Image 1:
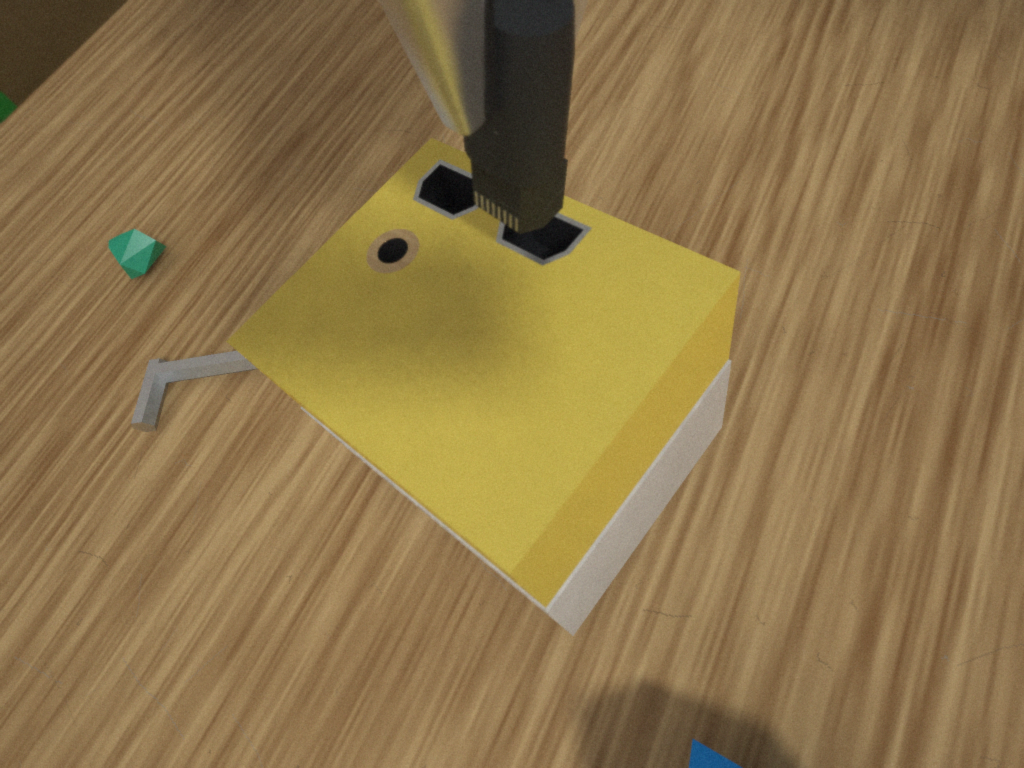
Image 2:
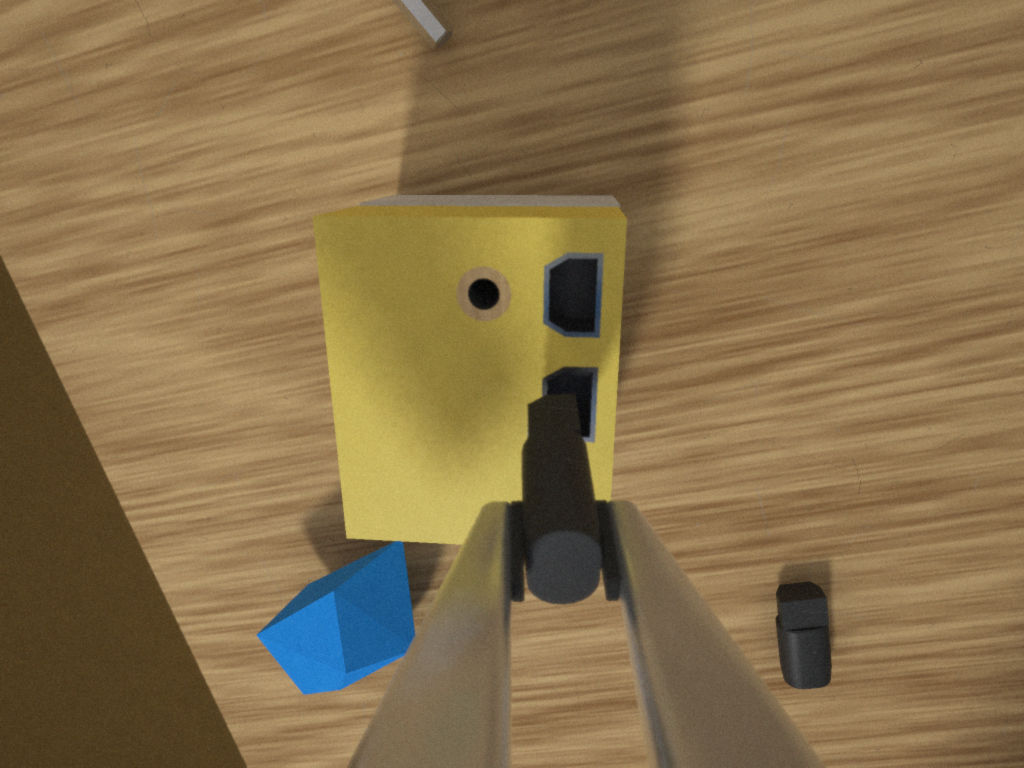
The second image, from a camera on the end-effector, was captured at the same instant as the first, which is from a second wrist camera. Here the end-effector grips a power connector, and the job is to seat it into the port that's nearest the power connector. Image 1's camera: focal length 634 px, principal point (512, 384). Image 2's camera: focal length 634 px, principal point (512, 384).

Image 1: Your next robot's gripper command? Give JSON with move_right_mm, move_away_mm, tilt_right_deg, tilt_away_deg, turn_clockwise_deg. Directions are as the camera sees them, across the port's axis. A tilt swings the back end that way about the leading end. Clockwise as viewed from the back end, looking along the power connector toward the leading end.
{"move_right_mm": 2.9, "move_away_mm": 2.3, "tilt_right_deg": -12, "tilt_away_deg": 6, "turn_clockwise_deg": 0}
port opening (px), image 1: (537, 232)
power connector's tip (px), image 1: (513, 203)
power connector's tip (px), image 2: (550, 424)
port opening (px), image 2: (569, 404)
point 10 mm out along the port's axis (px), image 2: (568, 422)
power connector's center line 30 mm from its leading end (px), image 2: (559, 527)
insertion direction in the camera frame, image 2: [0.10, -0.34, 0.94]
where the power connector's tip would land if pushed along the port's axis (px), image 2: (552, 404)
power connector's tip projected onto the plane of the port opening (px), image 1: (526, 245)
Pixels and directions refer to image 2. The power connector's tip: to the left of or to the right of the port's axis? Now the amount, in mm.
left, 3.7 mm
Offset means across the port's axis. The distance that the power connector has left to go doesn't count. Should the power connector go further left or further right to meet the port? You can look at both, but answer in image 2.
right
